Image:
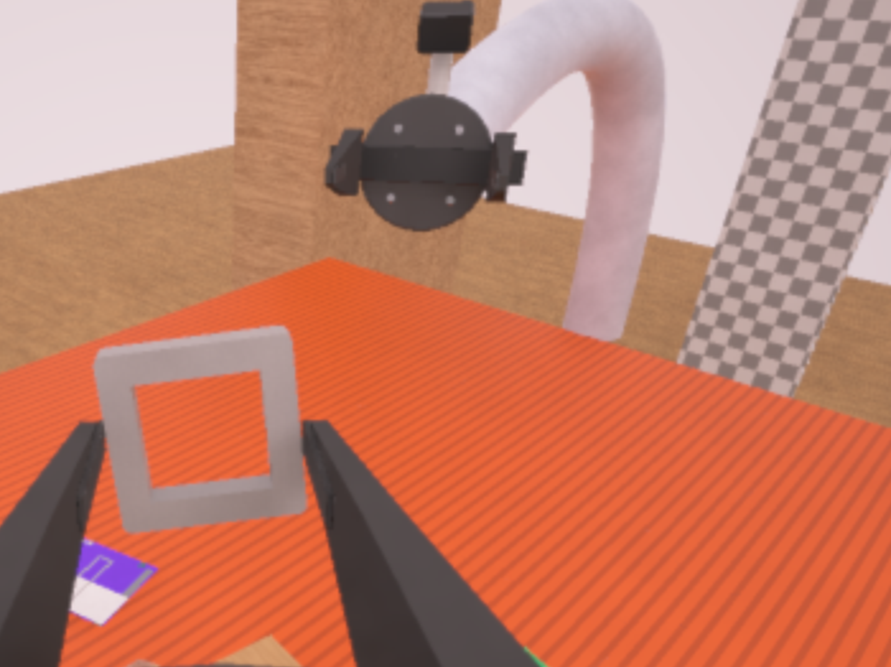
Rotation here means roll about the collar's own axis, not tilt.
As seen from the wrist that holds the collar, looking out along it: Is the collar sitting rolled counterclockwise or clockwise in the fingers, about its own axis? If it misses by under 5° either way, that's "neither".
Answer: counterclockwise
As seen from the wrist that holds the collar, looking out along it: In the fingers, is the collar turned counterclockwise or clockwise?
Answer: counterclockwise
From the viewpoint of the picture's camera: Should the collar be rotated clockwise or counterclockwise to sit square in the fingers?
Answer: clockwise
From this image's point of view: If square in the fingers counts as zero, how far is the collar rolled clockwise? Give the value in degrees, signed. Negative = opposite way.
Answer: -7
